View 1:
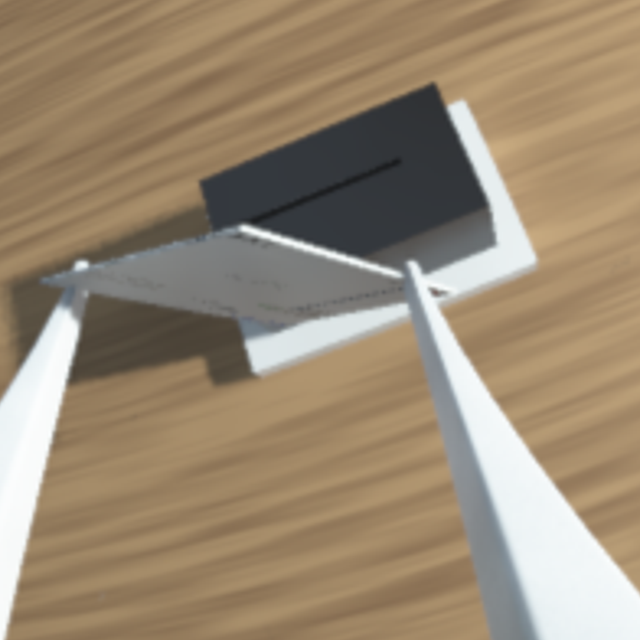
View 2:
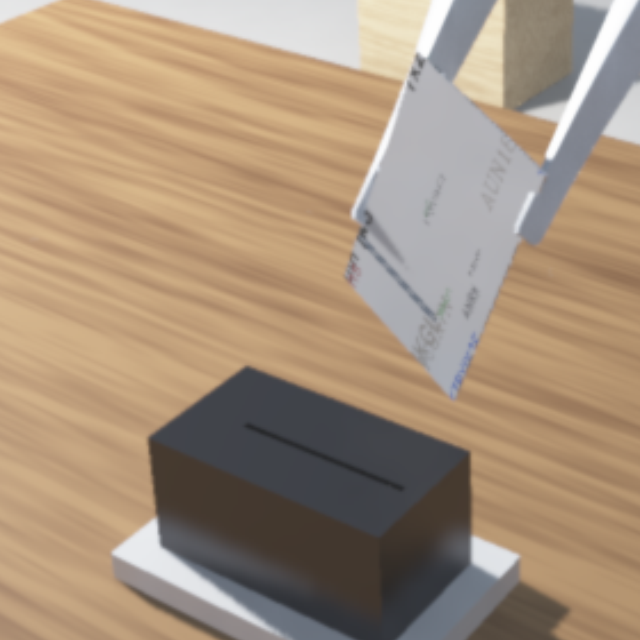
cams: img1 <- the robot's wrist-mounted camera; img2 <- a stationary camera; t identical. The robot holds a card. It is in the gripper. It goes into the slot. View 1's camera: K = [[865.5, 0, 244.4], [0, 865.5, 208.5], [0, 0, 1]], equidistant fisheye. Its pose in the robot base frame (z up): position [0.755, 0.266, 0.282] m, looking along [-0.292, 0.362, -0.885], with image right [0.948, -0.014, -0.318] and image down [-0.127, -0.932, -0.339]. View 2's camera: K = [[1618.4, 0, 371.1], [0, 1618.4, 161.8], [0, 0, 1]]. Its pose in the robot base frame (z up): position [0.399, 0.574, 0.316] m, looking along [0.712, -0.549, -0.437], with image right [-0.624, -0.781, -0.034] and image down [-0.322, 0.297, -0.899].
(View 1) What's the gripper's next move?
Tilt the card's tail end 20° right and 5° up in the image, pivoting on its bottom. Turn it 16° counterclockwise, as seen from its tail end. Move the card 15.9 mm left and 40.1 mm up in the image. Then guide it straight in.
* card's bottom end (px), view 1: (364, 309)
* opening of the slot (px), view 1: (315, 195)
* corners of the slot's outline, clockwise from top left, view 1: (232, 226), (397, 157), (400, 163), (234, 231)
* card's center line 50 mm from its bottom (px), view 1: (247, 284)
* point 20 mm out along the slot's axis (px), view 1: (297, 169)
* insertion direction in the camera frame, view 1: [0.32, 0.34, 0.89]
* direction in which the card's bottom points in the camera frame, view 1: [0.62, 0.20, 0.76]
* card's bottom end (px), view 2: (397, 337)
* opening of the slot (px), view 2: (321, 455)
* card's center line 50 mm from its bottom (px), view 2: (443, 211)
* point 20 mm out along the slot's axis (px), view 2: (318, 394)
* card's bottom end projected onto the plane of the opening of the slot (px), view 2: (399, 378)
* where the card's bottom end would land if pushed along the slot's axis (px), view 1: (373, 321)

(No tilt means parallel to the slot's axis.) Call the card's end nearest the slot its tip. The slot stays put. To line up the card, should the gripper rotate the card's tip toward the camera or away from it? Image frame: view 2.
Rotate the tip 14° toward the camera.
